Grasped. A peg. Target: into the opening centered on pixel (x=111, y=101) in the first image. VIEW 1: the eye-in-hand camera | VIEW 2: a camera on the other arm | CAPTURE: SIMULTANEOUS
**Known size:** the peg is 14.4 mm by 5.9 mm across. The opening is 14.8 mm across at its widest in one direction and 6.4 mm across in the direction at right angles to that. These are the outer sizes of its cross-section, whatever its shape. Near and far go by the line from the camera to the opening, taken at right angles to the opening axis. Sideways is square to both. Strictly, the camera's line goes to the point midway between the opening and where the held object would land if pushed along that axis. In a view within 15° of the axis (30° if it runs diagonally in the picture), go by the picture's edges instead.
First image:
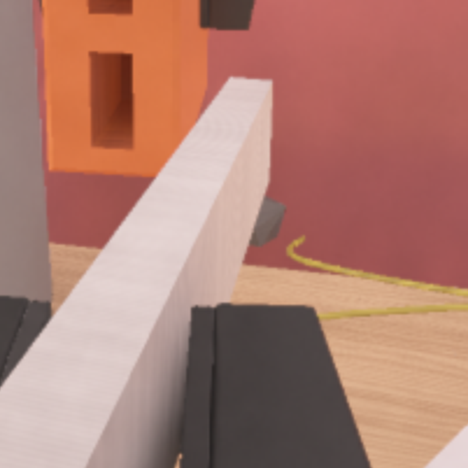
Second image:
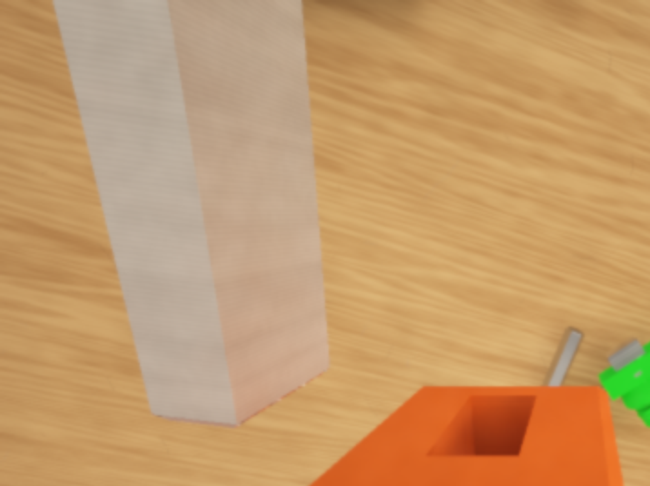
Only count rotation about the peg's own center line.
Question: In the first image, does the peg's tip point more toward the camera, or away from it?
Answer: Away
